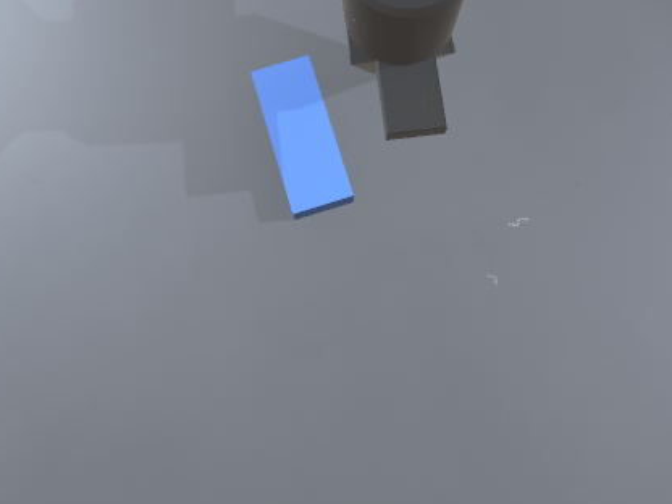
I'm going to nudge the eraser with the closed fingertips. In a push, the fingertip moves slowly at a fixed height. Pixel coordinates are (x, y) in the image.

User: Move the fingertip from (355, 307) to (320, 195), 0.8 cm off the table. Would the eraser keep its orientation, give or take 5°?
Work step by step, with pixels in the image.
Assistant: In the image, it goes mostly up.
The center of mass is at (302, 137).
The push's line passes through the center of mass.
Pushing up, through the center of mass, slides it with almost no turn.
Answer: Yes.
